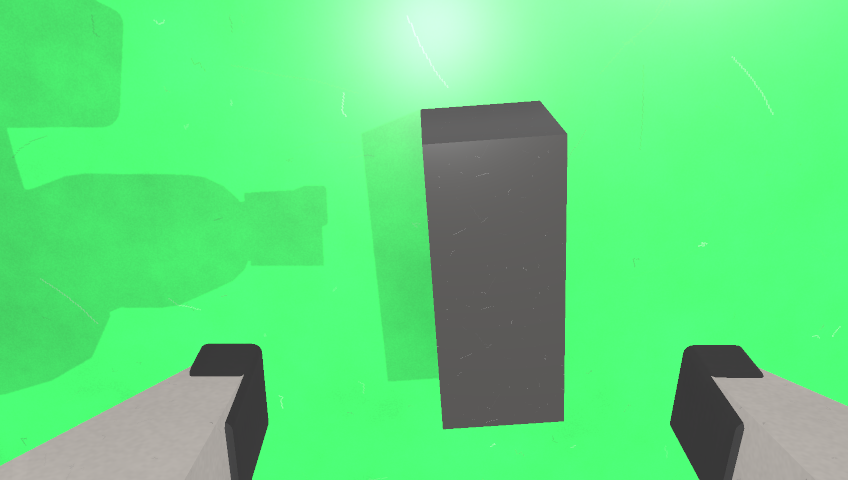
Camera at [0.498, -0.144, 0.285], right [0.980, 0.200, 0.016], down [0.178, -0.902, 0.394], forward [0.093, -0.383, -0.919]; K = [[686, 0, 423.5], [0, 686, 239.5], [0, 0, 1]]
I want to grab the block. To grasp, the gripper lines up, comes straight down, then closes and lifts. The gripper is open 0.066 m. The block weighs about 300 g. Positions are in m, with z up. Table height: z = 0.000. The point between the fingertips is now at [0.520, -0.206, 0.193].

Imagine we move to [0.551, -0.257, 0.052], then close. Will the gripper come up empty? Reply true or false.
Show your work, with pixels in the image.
Open fingertips: [404, 291] and [576, 292]
Their height above the table: 0.052 m
Way in: clear.
The fingers overlap it by 0.003 m from their tips.
Width at the pads: 0.050 m
Once gripped, the pads press on it head-on.
Weight: about 300 g
Center of mass: [491, 264], 0.002 m horizontally from the middle of where it's gripped
The pads can hold that.
Answer: false

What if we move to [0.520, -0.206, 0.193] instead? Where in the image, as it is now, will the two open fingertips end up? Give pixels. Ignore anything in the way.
[266, 385] and [675, 386]

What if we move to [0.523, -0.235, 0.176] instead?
[277, 457] and [608, 457]
